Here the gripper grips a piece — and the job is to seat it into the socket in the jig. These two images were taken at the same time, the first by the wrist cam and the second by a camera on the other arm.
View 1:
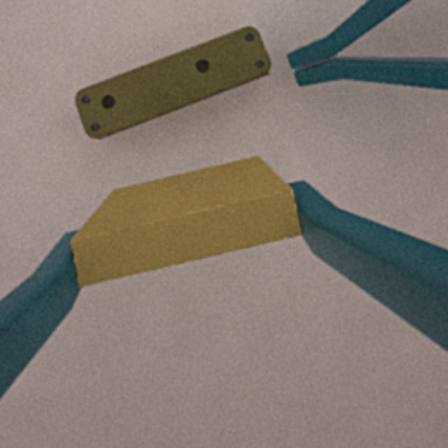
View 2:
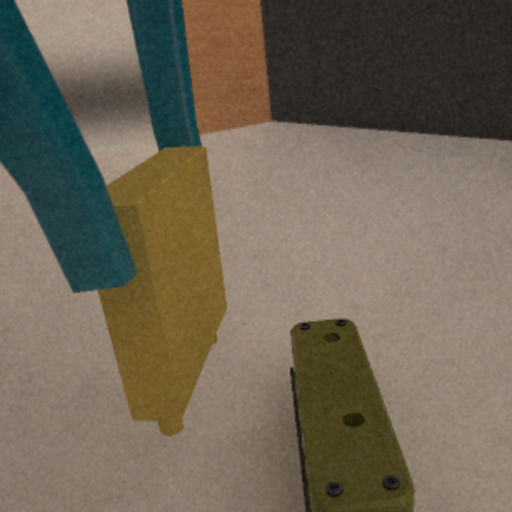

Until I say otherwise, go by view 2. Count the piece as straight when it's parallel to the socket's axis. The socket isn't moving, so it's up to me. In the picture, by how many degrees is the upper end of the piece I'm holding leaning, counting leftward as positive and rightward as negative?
-2°
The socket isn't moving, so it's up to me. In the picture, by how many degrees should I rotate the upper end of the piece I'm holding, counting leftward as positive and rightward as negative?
2°
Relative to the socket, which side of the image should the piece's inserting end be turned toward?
Right
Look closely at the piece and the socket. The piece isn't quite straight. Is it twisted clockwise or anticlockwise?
clockwise
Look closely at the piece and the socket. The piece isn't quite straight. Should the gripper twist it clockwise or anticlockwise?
anticlockwise
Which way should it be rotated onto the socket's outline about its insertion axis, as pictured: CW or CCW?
CCW
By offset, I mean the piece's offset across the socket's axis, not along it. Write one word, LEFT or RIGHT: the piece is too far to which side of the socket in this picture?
LEFT
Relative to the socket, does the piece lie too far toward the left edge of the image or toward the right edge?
It lies too far toward the left edge.
